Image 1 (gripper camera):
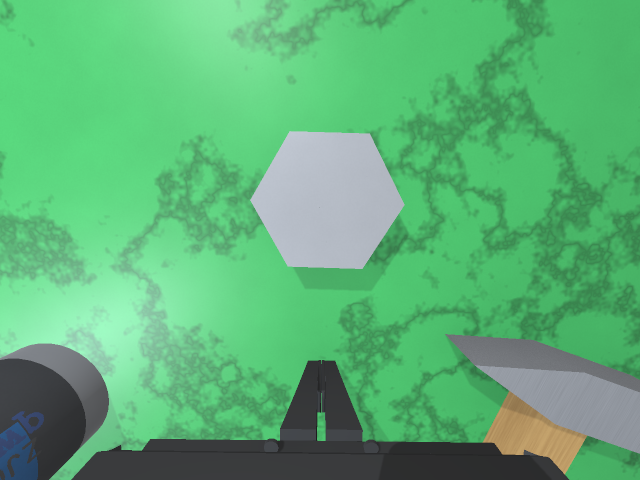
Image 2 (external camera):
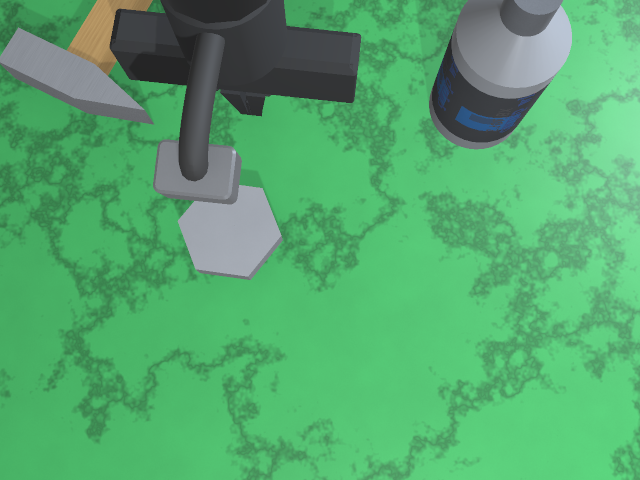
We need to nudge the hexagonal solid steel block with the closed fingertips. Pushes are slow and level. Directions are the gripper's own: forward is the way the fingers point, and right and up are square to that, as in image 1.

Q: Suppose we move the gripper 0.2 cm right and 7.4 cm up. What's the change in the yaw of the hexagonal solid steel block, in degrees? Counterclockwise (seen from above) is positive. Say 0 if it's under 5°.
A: 0

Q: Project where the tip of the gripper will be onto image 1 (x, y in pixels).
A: (326, 239)

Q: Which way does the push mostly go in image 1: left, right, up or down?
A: up

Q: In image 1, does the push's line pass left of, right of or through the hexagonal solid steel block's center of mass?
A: Through it

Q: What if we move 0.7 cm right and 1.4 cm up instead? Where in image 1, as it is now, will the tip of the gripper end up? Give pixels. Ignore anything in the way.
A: (334, 346)

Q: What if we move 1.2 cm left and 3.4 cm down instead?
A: (300, 423)
